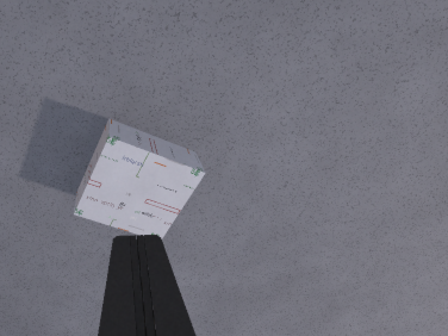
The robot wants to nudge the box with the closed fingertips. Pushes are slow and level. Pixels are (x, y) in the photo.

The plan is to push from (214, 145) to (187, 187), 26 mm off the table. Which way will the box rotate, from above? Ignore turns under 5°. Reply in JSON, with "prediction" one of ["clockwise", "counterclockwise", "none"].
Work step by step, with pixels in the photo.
In the photo, it goes mostly down.
The center of mass is at (135, 182). Projected to the push's height, it's at (136, 190).
The push's line passes right of the center of mass.
Pushing down, right of the center of mass, turns it clockwise.
Answer: {"prediction": "clockwise"}
